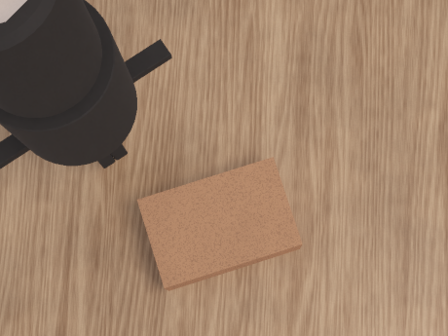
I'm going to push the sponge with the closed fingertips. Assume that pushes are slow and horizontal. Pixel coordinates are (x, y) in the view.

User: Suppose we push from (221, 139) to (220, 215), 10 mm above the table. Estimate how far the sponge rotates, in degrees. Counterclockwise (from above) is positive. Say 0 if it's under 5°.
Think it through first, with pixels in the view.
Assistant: In the view, it goes mostly down.
The center of mass is at (220, 225).
The push's line passes through the center of mass.
Pushing down, through the center of mass, slides it with almost no turn.
Answer: 0
